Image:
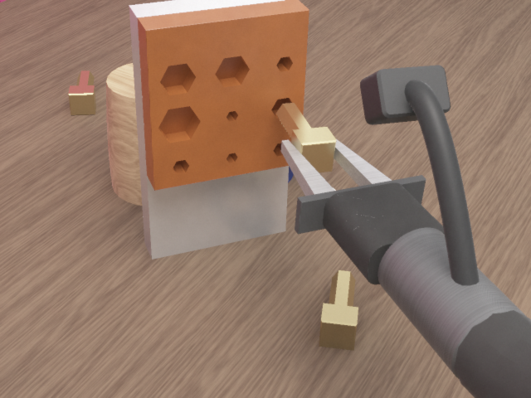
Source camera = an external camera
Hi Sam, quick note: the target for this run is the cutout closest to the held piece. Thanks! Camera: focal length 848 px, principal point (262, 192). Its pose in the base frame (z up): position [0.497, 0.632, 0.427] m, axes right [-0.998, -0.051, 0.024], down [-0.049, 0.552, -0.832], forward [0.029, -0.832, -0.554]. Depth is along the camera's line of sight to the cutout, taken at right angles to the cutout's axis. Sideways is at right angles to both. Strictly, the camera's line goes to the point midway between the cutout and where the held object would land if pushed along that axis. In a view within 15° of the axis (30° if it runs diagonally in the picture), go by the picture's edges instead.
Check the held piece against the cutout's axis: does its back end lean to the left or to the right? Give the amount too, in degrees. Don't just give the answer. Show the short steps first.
Leading end at (287, 112)
50 mm back along its center line: (310, 147)
If it were straight, that would be at (315, 145)
The difference has a component of 5.2 px to the left
At about 1.45 px/mm, that's 5.2 / 1.45 = 3.6 mm
Its back end leans asin(3.6 / 50) = 4° that way, so its leading end points to the right
=> left, 4 degrees

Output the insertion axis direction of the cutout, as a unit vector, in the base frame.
[0.41, -0.91, 0.00]

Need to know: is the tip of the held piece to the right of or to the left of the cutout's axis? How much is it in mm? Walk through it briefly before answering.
Leading end at (287, 112), cutout at (282, 108)
Gap along the axis ≈ 5.2 mm
Pushed straight in, it lands at (284, 109)
Its miss has a component of 0.7 px to the right
Scale that way ≈ 1.36 px/mm
Offset = 0.7 / 1.36 = 0.5 mm
=> right, 0.5 mm

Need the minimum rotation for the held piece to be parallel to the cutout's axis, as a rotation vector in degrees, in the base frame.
[1, 0, 4]

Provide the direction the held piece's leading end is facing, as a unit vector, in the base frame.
[0.34, -0.94, 0.02]

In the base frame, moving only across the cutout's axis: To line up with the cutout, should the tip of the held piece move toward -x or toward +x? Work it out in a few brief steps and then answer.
Move to the right ≈ -0.5 mm, along [-0.73, -0.33, 0.60]
Move away from the viewer ≈ -2.0 mm, along [-0.55, -0.24, -0.80]
x: -0.5 × -0.73 + -2.0 × -0.55 = 1.5 mm
=> +x
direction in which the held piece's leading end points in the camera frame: [-0.29, -0.55, 0.78]
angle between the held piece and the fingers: 6 degrees
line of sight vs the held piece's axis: 35 degrees
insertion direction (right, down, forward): [-0.36, -0.52, 0.77]
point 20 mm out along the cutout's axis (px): (293, 120)
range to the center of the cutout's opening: 63.0 cm
